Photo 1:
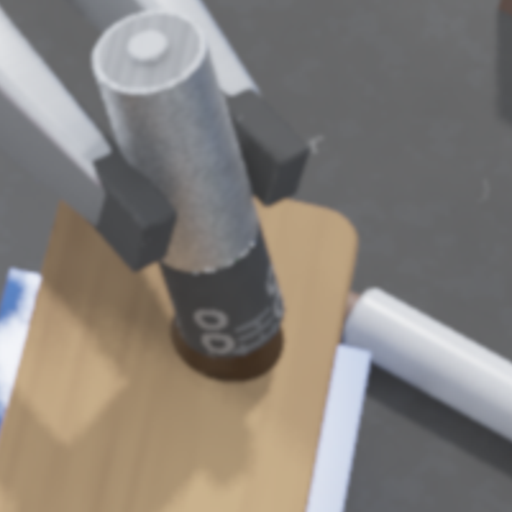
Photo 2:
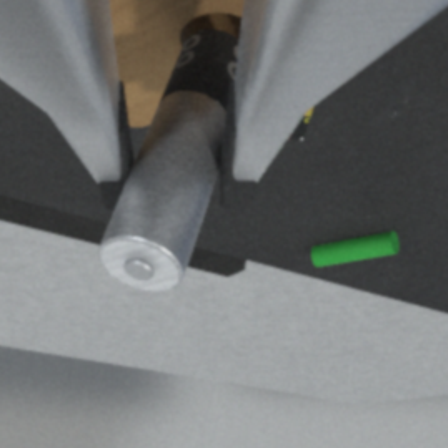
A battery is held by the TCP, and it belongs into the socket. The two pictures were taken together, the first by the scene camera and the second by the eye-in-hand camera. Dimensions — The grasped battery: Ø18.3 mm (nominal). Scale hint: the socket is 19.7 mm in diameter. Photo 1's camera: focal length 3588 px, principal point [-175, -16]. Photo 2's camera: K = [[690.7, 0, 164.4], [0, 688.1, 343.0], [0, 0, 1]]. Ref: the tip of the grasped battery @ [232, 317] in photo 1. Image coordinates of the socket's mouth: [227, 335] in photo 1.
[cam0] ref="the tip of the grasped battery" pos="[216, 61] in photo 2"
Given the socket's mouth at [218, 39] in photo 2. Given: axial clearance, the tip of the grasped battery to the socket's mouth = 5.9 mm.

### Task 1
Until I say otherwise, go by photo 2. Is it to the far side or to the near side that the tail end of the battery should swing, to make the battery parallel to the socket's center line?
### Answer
Far side
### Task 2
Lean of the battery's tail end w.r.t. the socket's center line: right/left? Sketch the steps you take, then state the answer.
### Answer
Tip at [216, 61]
50 mm back along its center line: [160, 212]
If it were straight, that would be at [206, 250]
The difference has a component of 45.9 px left
At about 4.47 px/mm, that's 45.9 / 4.47 = 10.3 mm
Its tail end leans asin(10.3 / 50) = 12° that way, so its tip points right
=> Left
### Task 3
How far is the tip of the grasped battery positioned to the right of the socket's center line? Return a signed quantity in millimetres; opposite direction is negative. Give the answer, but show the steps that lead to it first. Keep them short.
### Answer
Tip at [216, 61], socket at [218, 39]
Gap along the axis ≈ 5.9 mm
Pushed straight in, it lands at [217, 40]
Its miss has a component of 1.2 px left
Scale that way ≈ 4.0 px/mm
Offset = 1.2 / 4.0 = 0.3 mm
=> -0.3
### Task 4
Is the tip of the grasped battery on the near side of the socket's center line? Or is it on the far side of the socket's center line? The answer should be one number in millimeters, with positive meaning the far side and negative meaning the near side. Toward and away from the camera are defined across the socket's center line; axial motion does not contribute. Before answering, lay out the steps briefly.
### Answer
Photo 2: tip at [216, 61], socket at [218, 39]
Photo 1: tip at [232, 317], socket at [227, 335]
Let g be the gap along the axis, d the offset away from photo 2's camera, and s the offset to the right in photo 2
s ≈ -0.3 mm
In photo 2 it looks 4.9 mm out along the axis: 0.8 g + 0.6 d = 4.9
In photo 1 it looks 3.2 mm out along the axis: 0.6 g - 0.51 d + 0.61 s = 3.2
Solving: g = 5.9 mm, d = 0.3 mm
=> 0.3
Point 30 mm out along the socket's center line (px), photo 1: [252, 229]
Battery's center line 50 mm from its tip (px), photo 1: [169, 115]
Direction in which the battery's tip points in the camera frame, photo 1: [0.28, 0.71, 0.65]
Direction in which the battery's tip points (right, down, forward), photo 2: [0.28, -0.84, 0.46]
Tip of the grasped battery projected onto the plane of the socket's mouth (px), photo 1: [227, 337]
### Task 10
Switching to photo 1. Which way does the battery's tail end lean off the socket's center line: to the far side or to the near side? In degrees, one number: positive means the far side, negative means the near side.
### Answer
1
